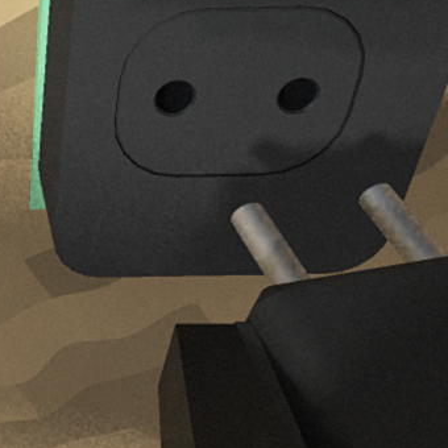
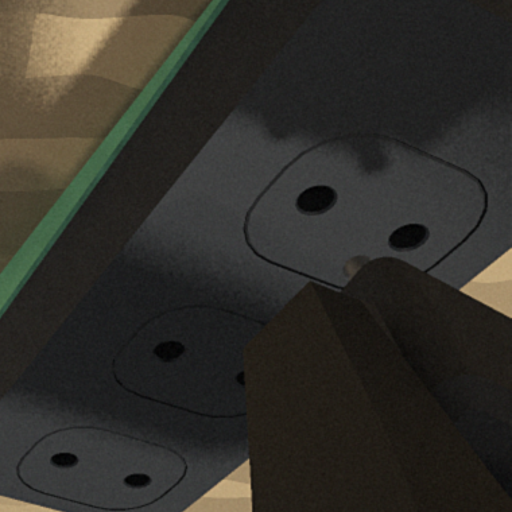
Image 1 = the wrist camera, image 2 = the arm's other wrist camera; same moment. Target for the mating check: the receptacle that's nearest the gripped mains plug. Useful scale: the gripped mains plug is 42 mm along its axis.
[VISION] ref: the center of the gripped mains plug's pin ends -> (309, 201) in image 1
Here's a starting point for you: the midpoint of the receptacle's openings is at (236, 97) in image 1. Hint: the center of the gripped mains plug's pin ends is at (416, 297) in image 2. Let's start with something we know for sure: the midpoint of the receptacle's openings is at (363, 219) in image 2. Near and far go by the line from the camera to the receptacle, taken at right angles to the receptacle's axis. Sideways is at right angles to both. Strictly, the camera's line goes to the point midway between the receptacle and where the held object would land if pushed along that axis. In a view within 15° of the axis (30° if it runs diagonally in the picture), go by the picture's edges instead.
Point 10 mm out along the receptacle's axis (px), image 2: (384, 262)

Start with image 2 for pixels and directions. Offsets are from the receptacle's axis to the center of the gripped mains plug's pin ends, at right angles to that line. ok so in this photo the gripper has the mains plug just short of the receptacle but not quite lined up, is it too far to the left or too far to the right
too far to the right

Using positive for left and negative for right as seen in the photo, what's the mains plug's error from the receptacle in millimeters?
-2 mm
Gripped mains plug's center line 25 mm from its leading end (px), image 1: (427, 362)
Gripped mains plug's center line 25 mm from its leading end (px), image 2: (497, 413)
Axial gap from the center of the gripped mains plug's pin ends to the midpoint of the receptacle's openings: 22 mm

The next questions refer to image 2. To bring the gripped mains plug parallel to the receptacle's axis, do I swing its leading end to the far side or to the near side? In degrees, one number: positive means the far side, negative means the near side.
-16

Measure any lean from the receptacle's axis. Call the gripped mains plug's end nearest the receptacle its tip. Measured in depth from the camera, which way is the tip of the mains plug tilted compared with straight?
Away from the camera

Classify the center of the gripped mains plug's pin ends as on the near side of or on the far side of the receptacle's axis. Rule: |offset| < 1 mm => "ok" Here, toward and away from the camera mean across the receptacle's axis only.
Near side

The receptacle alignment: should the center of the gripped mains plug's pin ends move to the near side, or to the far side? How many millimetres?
Far side, 5 mm

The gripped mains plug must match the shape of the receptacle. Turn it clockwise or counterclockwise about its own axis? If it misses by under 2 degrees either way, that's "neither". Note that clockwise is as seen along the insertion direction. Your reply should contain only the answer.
neither

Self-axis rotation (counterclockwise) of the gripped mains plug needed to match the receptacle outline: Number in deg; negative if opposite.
1
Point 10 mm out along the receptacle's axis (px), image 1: (259, 130)
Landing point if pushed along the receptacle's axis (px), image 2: (364, 195)
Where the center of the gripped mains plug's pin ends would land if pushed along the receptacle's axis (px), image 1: (253, 120)

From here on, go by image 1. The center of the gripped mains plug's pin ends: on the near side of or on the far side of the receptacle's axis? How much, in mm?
Far side, 5 mm

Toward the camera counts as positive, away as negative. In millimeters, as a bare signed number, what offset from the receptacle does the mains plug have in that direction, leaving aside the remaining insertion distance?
-5
